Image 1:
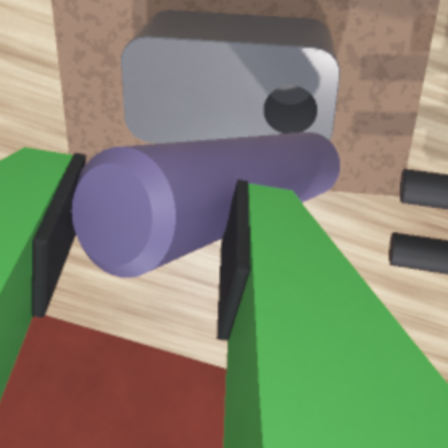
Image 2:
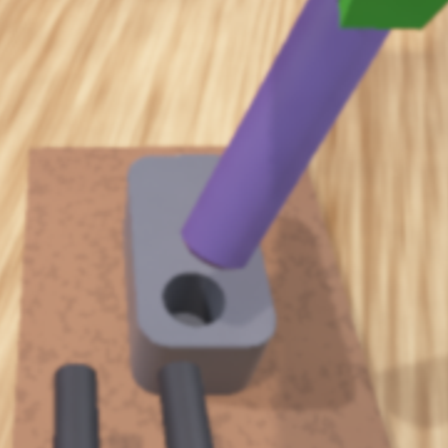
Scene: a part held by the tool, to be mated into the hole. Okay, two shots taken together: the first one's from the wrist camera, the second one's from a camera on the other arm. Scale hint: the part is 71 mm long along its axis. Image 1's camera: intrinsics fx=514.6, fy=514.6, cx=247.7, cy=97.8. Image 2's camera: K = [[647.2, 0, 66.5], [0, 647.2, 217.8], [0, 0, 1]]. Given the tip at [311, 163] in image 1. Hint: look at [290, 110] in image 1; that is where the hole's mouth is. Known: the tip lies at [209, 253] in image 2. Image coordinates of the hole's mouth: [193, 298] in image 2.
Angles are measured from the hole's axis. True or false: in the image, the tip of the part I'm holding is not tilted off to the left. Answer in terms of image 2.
False
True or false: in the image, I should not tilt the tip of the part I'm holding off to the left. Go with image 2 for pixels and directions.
True
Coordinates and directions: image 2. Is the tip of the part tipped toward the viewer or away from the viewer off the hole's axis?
Toward
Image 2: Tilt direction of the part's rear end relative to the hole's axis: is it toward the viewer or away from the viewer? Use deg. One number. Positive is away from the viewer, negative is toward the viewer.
30
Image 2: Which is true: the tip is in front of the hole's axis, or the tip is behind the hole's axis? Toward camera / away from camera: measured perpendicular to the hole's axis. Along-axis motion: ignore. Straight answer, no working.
In front
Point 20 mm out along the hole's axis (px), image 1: [290, 144]
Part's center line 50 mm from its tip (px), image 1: [205, 190]
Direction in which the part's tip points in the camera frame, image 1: [0.43, 0.03, 0.90]
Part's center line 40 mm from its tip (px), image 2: [312, 77]
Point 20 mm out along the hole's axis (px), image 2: [205, 252]
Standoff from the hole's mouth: 26.9 mm
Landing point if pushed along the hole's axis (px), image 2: [192, 316]
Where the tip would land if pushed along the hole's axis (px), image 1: [307, 114]
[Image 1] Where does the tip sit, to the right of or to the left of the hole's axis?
Right
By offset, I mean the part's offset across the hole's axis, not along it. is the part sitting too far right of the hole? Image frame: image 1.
yes
